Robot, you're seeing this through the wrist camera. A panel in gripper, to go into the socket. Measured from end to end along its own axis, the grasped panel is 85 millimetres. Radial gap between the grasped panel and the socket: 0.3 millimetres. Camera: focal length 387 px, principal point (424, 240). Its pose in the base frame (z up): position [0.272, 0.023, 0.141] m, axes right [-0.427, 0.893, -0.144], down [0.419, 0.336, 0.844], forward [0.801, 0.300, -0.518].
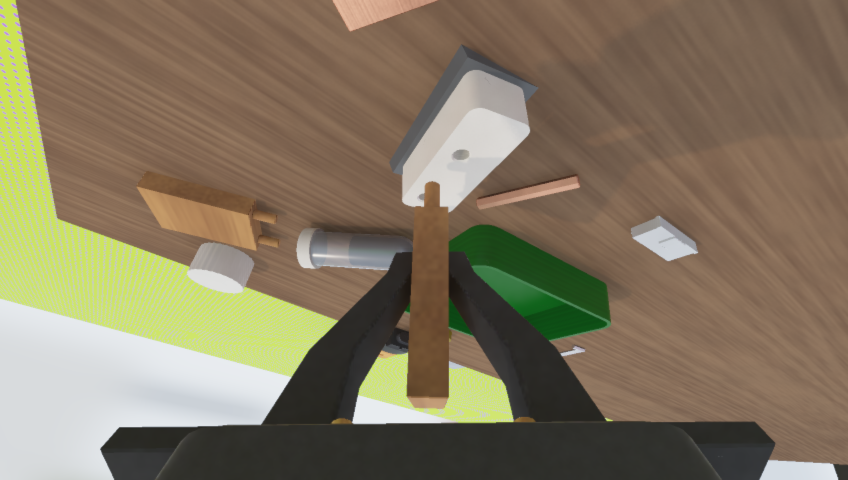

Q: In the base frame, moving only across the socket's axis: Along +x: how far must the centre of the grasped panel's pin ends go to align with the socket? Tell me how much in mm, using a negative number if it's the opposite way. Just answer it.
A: -8.0
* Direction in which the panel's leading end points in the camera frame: [0.03, -0.89, 0.45]
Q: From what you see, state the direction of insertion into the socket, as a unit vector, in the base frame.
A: [0.00, -0.17, -0.99]
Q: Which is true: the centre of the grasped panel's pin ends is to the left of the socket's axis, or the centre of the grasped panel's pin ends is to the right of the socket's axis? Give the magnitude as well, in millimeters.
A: Left, 4.8 mm
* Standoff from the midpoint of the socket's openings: 11.0 mm
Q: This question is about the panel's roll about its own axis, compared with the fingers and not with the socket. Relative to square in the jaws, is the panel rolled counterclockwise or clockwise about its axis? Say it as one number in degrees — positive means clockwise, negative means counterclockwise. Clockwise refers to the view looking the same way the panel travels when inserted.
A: 0
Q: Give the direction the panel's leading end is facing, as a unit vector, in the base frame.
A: [-0.02, -0.14, -0.99]
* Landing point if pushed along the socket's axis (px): (432, 187)
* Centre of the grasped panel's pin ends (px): (432, 206)
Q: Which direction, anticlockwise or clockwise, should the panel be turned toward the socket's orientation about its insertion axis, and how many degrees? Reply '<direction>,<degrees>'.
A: clockwise,26
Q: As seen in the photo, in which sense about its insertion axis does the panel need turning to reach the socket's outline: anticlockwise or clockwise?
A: clockwise
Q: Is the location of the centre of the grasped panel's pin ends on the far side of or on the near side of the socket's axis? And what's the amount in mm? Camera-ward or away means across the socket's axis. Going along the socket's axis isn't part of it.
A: Far side, 6.5 mm
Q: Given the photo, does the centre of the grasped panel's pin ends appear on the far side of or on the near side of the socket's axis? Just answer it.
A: Far side
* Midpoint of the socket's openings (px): (442, 178)
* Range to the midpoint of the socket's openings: 18.2 cm
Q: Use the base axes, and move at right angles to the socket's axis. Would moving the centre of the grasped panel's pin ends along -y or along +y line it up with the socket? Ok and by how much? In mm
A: +y, 1.2 mm
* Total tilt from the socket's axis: 2 deg
